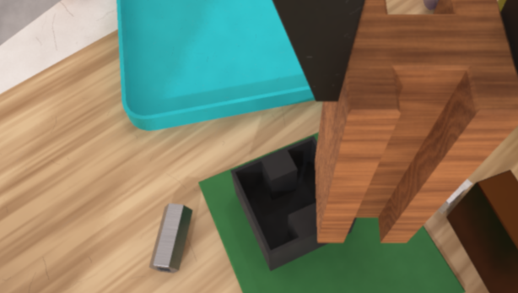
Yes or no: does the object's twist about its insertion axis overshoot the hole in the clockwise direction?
Yes
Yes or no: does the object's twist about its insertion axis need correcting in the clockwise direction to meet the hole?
No
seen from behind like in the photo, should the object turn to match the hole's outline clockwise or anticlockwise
anticlockwise
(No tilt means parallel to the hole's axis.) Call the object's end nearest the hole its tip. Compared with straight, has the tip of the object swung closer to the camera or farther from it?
farther
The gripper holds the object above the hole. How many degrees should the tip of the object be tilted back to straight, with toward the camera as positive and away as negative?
+3°
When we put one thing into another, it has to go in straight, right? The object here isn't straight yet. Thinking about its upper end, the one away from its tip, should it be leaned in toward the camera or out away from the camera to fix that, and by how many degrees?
Out away from the camera, 3 degrees.
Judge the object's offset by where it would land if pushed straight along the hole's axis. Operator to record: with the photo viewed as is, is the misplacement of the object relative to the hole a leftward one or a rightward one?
Rightward
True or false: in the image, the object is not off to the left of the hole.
True
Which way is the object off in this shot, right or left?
It's off to the right.
